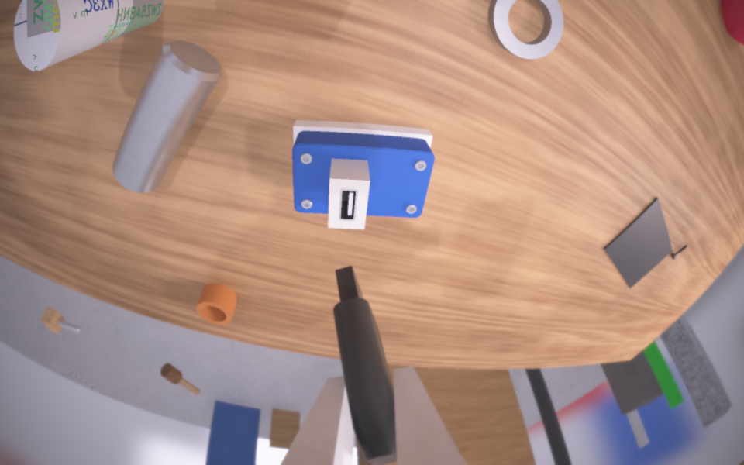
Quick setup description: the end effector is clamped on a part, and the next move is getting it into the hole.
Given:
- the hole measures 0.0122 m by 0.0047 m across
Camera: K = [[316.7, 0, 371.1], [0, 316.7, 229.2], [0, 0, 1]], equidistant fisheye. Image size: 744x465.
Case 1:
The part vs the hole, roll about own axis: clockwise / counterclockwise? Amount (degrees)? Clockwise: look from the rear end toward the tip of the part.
18° counterclockwise
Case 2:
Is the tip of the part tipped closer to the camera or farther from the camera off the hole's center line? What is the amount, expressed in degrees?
1° closer
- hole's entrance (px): [347, 205]
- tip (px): [349, 281]
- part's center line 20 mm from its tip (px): [362, 347]
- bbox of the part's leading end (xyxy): [334, 264, 362, 296]
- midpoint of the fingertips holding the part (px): [373, 381]
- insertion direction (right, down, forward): [-0.06, -0.63, 0.77]
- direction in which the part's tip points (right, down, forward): [-0.20, -0.64, 0.74]
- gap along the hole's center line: 36 mm
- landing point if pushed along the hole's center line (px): [348, 203]
